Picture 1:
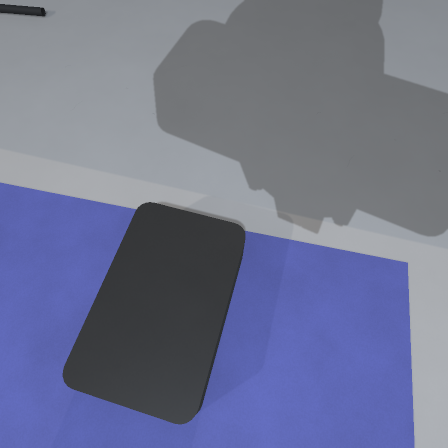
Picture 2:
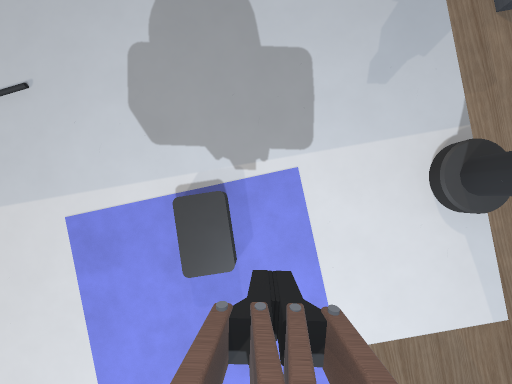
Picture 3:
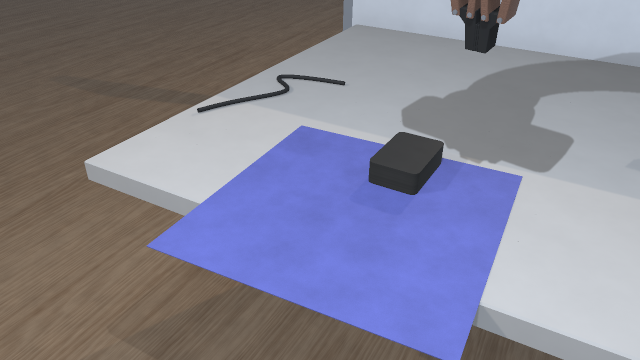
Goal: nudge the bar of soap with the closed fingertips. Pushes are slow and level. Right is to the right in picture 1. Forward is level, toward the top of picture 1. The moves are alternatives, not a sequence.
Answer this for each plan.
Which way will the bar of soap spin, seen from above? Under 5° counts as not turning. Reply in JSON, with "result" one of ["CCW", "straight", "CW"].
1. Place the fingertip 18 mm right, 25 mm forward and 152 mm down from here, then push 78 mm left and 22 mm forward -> {"result": "CCW"}
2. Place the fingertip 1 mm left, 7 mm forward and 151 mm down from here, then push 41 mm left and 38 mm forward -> {"result": "CCW"}
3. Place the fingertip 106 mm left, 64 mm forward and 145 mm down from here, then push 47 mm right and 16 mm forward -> {"result": "CW"}
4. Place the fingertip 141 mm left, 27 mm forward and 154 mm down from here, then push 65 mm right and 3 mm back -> {"result": "CCW"}
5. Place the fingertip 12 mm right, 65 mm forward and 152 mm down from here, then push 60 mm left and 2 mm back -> {"result": "CCW"}
